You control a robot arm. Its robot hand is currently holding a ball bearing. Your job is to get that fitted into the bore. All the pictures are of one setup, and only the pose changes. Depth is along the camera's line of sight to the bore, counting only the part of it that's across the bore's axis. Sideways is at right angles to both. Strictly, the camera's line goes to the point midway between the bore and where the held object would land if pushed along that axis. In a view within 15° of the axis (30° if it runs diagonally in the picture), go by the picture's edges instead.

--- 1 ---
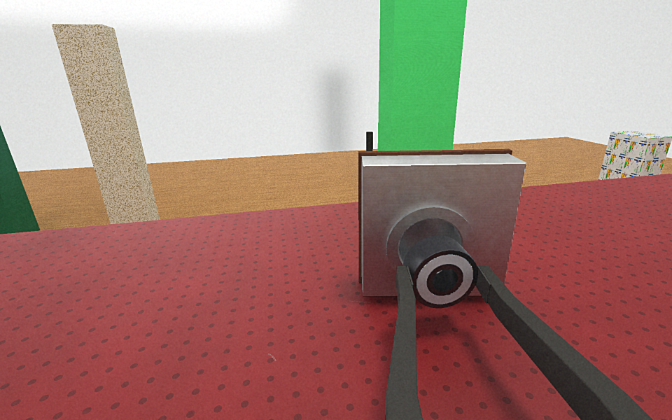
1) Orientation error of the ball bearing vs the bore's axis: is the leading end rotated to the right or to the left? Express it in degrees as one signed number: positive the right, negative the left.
-6.6
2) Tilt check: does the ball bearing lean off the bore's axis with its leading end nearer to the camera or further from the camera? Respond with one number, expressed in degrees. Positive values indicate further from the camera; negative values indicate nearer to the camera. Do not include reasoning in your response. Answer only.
-3.7
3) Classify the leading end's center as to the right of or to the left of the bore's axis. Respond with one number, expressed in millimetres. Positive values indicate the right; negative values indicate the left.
-2.0
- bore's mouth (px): [430, 247]

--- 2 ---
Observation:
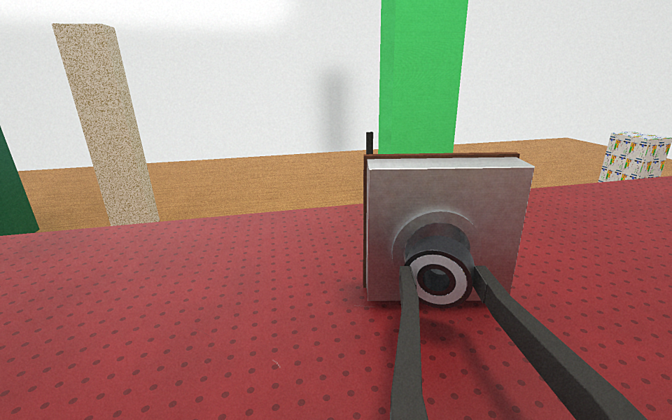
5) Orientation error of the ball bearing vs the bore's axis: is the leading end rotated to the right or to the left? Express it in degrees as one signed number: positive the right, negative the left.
19.7
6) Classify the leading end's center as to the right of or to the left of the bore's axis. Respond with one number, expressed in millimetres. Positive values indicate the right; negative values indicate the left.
-1.2
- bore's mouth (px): [436, 252]

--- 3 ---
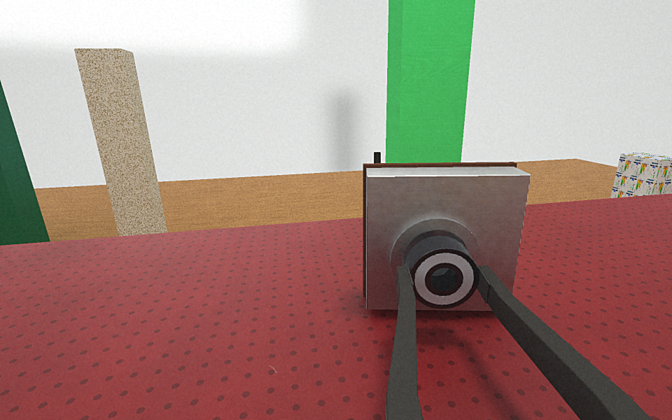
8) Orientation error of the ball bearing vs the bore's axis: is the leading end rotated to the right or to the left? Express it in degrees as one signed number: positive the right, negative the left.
0.0
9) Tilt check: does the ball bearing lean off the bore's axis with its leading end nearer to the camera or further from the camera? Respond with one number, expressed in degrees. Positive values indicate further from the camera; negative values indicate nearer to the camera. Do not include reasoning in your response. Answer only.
0.1
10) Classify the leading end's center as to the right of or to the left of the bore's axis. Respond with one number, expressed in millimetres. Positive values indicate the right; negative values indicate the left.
-0.1
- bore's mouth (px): [435, 260]

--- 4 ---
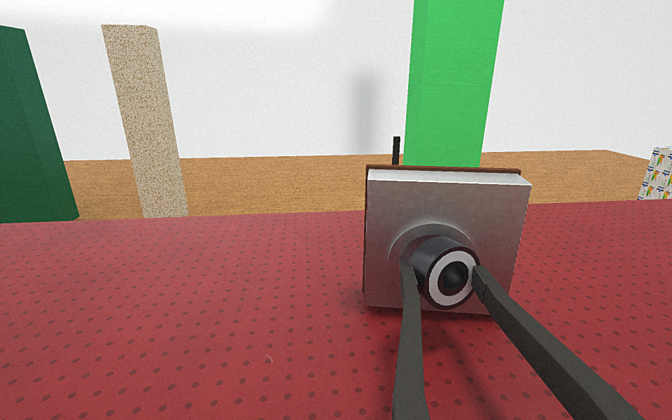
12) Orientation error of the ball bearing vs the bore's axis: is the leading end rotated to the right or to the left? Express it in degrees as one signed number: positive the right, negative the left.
-27.6
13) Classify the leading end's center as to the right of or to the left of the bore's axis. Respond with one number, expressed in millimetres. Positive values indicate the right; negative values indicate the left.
1.3
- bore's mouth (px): [431, 263]
